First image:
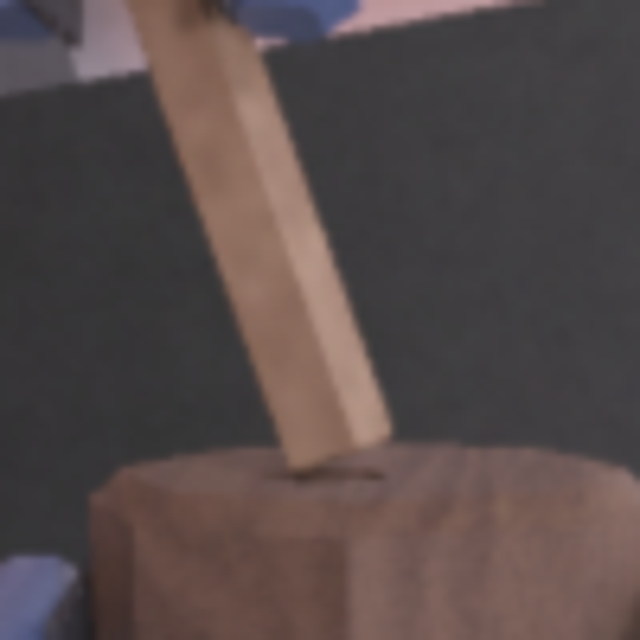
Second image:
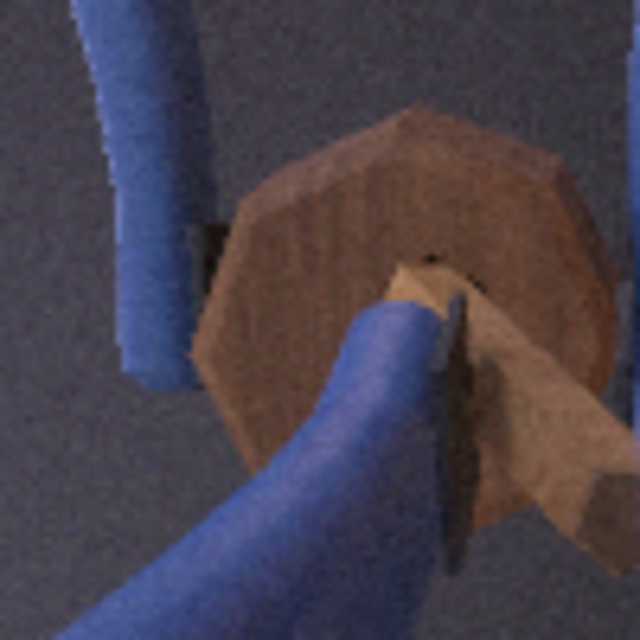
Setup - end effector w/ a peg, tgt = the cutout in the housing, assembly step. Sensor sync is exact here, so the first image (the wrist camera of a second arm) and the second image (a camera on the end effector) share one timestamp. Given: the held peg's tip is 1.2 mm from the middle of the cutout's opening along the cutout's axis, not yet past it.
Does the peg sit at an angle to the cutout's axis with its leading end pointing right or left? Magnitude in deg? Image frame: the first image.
right, 19.0°
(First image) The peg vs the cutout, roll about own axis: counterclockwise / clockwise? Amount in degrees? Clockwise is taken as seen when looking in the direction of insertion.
counterclockwise, 26.6°
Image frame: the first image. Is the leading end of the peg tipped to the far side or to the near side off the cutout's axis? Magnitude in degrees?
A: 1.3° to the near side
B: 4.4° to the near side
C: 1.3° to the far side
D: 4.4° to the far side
B
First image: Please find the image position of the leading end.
[338, 458]
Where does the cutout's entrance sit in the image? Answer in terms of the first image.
[324, 475]
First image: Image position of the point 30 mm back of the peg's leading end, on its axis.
[186, 28]
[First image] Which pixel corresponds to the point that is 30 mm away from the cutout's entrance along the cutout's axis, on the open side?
[321, 20]
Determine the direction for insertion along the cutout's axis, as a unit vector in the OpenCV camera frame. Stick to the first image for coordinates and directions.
[0.00, 1.00, 0.07]
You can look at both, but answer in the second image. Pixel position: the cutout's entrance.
[434, 306]
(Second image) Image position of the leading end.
[420, 300]
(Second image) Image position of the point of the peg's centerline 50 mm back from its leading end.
[595, 484]
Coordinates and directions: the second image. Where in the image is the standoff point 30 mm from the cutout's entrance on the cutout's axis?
[387, 398]
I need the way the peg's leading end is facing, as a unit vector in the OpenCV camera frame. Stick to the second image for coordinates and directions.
[-0.32, -0.15, 0.93]
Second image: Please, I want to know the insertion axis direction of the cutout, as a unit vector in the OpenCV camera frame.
[0.01, -0.13, 0.99]
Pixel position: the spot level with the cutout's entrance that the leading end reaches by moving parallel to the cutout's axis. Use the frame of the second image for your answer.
[422, 297]
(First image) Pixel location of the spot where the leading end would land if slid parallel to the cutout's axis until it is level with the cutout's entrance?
[338, 476]
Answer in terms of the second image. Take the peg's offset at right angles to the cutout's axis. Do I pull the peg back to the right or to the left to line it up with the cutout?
right
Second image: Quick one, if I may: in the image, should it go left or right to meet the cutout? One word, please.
right
